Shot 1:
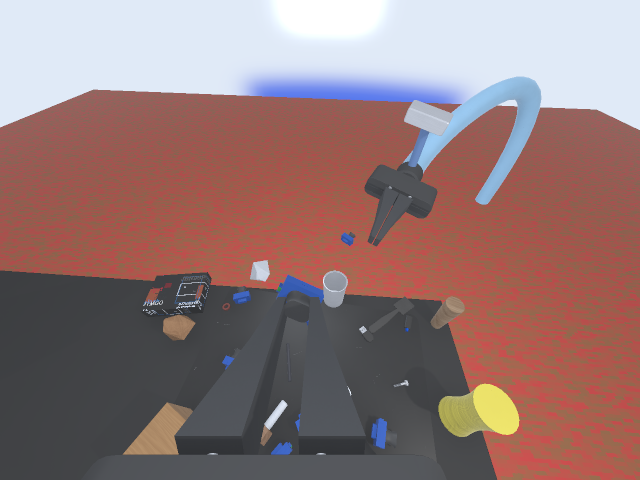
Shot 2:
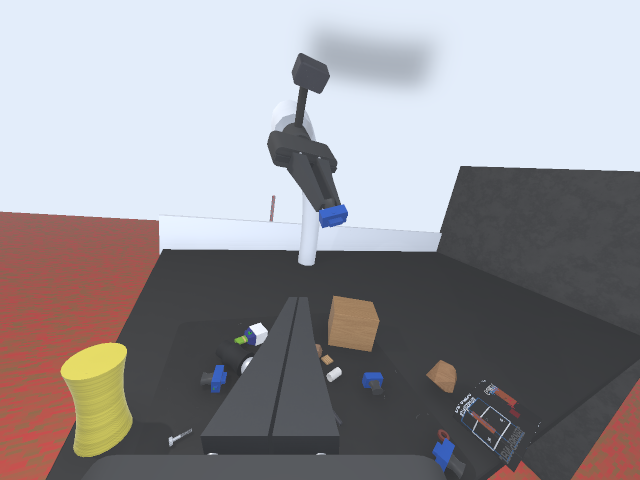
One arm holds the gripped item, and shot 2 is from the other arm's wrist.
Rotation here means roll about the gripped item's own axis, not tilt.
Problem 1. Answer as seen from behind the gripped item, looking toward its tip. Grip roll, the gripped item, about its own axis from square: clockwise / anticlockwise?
Clockwise
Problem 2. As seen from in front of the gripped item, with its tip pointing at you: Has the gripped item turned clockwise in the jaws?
No
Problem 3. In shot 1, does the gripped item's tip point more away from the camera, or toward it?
Away
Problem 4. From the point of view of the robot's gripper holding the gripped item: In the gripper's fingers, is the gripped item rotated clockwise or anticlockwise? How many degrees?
Clockwise, 26°
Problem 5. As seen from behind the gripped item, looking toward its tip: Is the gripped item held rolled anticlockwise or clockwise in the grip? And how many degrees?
Clockwise, 26°
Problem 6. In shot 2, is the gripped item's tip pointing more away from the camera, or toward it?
Toward
